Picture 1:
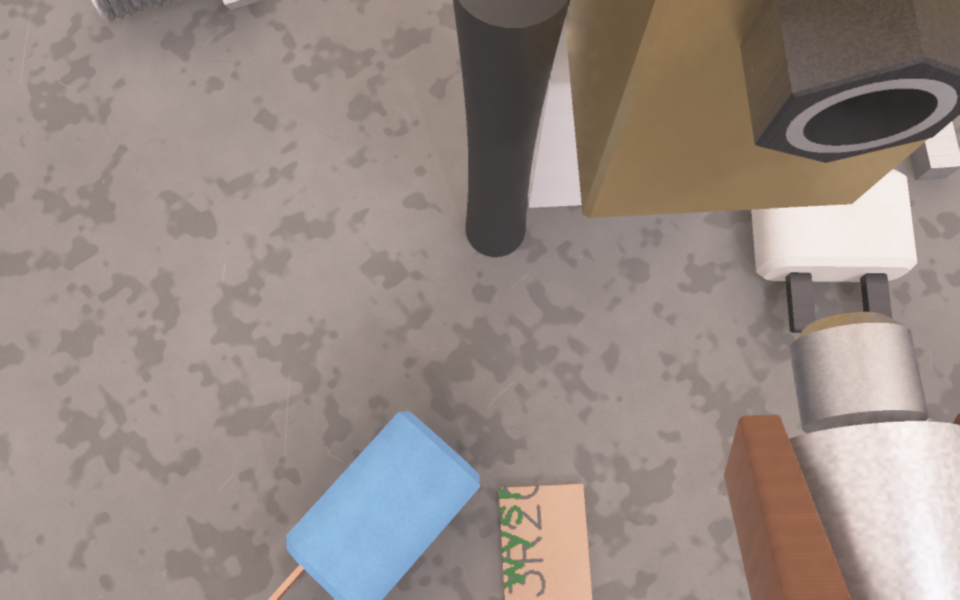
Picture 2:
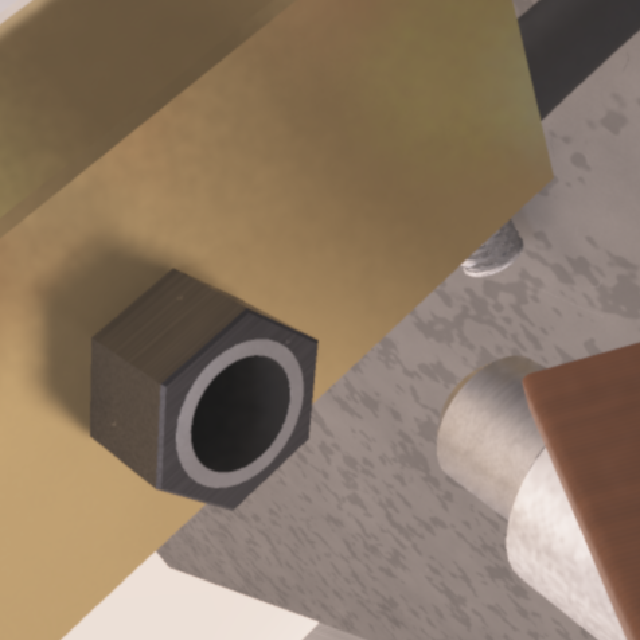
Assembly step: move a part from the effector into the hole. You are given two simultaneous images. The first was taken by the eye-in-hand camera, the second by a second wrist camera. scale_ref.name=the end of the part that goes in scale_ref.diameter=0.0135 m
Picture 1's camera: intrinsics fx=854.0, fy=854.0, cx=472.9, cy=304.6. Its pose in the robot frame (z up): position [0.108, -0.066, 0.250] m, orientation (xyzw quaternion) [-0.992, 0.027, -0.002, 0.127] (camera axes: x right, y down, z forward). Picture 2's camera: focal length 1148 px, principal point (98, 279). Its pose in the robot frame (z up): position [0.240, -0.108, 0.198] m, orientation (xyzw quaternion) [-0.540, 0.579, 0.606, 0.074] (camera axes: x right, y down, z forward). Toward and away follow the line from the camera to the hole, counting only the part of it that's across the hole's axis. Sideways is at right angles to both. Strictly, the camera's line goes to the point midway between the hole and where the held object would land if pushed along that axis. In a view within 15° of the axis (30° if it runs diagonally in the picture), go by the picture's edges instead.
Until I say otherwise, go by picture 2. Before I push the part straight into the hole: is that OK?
No. Swing the part's tail end 6° toward the top of the picture, pivoting on its leading end. Move the part 12.4 mm toward the bottom of the picture and 5.9 mm to the near side. Then push it straight in.
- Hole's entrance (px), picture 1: (868, 118)
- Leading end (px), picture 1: (845, 325)
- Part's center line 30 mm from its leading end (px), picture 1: (894, 588)
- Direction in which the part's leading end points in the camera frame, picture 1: [-0.02, -0.94, 0.35]
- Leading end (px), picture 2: (475, 408)
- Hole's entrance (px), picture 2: (241, 414)
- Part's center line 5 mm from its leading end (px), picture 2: (514, 434)
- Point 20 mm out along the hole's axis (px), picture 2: (377, 502)
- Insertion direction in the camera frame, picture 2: [-0.54, -0.32, 0.78]
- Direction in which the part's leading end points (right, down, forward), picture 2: [-0.47, -0.40, 0.79]
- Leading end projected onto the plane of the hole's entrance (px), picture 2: (330, 333)
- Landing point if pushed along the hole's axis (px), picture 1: (819, 169)
